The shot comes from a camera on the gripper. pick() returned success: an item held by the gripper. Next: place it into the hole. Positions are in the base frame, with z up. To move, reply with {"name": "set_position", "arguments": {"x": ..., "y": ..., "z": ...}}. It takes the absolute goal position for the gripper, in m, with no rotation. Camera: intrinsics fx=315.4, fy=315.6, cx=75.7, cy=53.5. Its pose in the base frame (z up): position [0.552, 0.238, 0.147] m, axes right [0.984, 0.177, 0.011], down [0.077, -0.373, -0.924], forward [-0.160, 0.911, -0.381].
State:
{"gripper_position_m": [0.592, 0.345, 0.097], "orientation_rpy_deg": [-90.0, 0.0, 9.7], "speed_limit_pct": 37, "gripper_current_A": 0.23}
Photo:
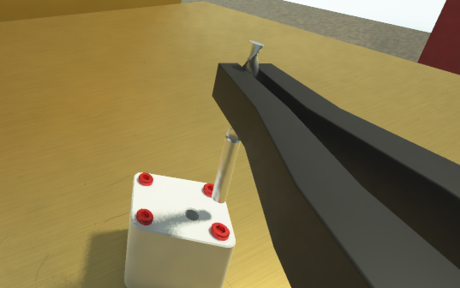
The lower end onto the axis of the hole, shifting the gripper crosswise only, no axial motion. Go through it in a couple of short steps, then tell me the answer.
Now at [0.592, 0.345, 0.097]
Move by [-0.009, -0.002, 0.000]
x: 0.592 - 0.009 = 0.583
y: 0.345 - 0.002 = 0.343
z: 0.097 + 0.000 = 0.097
Final answer: {"name": "set_position", "arguments": {"x": 0.583, "y": 0.343, "z": 0.097}}
